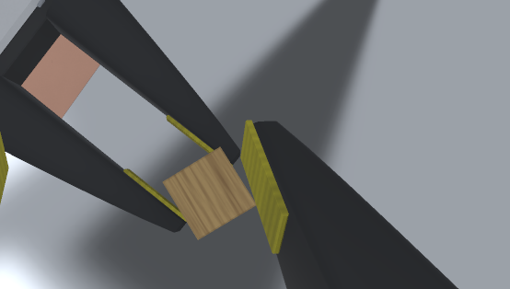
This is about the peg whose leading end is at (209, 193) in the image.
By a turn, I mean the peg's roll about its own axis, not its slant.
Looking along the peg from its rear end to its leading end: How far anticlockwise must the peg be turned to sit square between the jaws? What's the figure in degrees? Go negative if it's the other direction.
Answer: -20
